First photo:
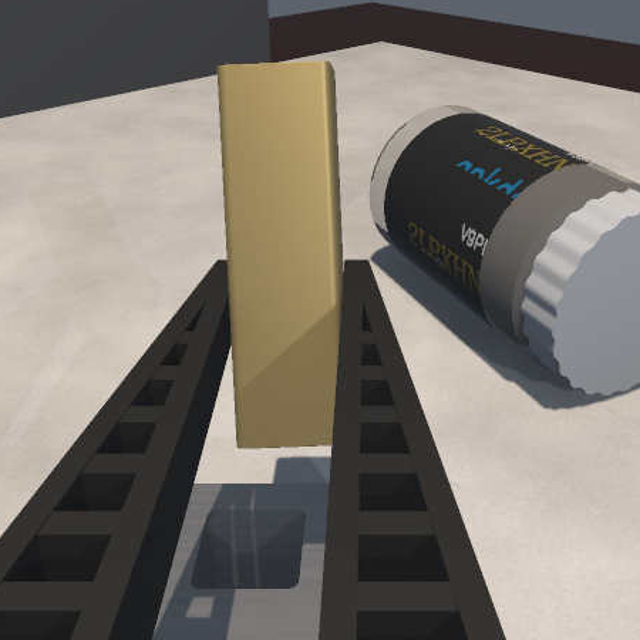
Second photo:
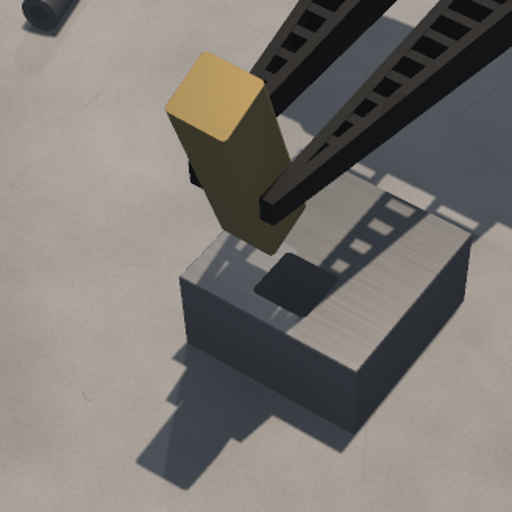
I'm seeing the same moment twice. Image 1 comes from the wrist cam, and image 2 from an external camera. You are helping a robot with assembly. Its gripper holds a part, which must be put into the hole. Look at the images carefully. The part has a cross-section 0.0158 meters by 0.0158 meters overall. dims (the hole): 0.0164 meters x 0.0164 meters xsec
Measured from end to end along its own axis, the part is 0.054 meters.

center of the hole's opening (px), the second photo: x=295, y=284
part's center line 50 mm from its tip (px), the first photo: x=280, y=96
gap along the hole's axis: 21 mm
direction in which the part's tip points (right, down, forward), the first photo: [0.04, 1.00, 0.06]
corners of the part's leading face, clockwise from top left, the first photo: x=251, y=414, x=350, y=410, x=346, y=445, x=235, y=449
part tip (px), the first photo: x=296, y=429
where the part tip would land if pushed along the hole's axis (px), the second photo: x=266, y=276
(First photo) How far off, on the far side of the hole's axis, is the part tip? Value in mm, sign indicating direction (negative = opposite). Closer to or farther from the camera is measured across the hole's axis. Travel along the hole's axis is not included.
1
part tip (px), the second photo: x=263, y=216
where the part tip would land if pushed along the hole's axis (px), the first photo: x=300, y=537
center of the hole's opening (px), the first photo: x=250, y=546
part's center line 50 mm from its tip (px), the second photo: x=218, y=106
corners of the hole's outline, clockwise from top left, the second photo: x=287, y=250, x=340, y=278, x=304, y=319, x=250, y=291
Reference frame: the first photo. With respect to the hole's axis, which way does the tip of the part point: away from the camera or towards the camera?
towards
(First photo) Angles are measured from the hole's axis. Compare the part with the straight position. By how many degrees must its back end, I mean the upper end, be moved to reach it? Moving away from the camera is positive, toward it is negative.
-19°
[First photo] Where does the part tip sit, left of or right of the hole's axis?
right
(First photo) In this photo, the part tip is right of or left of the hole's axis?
right
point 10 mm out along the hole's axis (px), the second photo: x=295, y=257
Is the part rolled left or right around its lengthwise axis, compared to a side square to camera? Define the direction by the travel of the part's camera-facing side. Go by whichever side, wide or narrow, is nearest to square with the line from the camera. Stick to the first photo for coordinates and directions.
left
